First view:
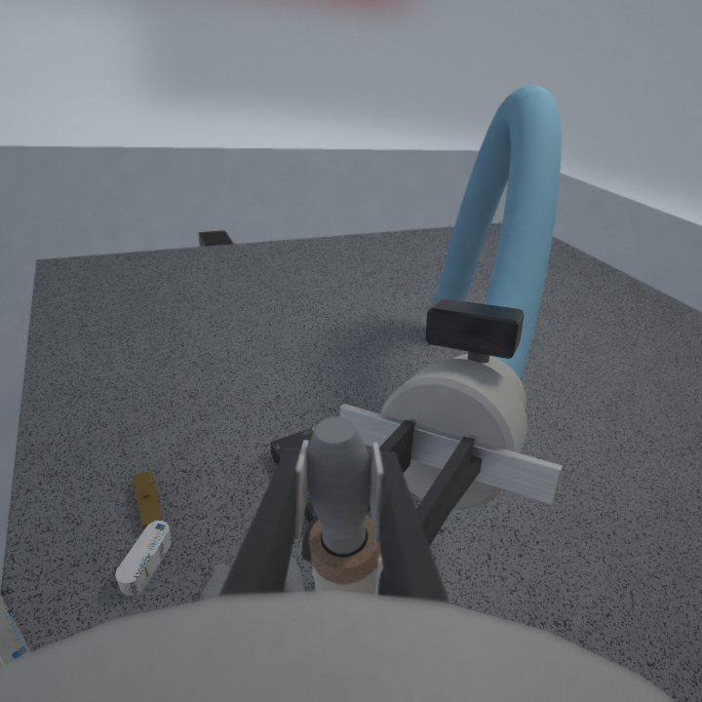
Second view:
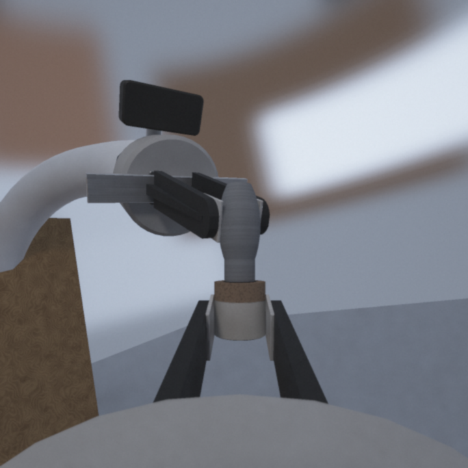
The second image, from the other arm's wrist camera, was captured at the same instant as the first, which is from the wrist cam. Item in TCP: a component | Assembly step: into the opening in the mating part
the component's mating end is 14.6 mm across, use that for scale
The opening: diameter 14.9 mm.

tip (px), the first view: [344, 536]
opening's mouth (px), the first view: [344, 536]
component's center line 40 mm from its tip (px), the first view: [336, 445]
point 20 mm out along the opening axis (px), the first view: [340, 493]
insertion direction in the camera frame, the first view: [0.05, 0.88, 0.48]
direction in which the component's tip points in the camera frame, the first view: [0.05, 0.87, 0.48]
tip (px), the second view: [239, 281]
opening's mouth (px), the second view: [239, 281]
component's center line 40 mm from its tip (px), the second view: [239, 197]
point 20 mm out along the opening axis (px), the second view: [239, 238]
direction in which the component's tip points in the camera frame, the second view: [0.01, 1.00, -0.09]
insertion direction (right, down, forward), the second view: [0.00, 1.00, -0.08]
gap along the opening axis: 0.2 mm
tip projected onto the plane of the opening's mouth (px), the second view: [239, 281]
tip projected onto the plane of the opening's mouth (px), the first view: [344, 536]
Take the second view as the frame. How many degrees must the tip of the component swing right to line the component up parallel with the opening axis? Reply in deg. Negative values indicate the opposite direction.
0
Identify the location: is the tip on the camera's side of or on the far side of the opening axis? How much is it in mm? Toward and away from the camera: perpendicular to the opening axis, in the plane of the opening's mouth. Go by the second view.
0.0 mm
